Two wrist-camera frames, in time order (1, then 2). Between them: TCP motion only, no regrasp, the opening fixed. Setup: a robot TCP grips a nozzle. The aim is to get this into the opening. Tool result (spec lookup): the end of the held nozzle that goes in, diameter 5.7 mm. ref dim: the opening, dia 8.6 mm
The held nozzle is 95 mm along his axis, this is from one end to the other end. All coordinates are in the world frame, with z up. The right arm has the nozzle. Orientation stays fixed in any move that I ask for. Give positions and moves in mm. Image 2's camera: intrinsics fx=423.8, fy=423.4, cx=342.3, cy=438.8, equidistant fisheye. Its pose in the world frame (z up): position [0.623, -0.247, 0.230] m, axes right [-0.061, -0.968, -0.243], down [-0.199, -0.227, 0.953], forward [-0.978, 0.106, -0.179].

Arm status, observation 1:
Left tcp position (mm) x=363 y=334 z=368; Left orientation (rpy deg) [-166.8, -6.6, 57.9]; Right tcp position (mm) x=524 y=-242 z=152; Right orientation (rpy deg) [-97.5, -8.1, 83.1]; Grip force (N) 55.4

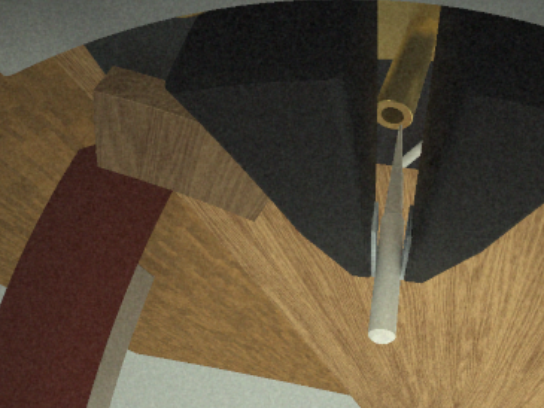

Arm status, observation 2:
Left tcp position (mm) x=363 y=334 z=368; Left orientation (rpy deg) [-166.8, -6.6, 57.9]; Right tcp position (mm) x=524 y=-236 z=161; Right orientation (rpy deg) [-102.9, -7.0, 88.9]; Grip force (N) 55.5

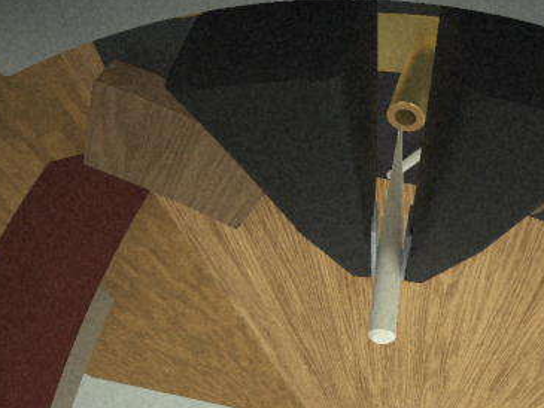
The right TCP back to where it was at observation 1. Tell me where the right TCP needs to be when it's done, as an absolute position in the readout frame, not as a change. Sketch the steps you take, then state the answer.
Now at x=524 y=-236 z=161
Move by x=0 y=-6 z=-9
x: 524 + 0 = 524
y: -236 - 6 = -242
z: 161 - 9 = 152
Answer: x=524 y=-242 z=152

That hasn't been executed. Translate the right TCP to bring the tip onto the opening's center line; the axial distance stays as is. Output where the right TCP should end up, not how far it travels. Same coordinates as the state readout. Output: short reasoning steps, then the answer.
Now at x=524 y=-236 z=161
Move by x=-4 y=0 z=0
x: 524 - 4 = 520
y: -236 + 0 = -236
z: 161 + 0 = 161
Answer: x=520 y=-236 z=161
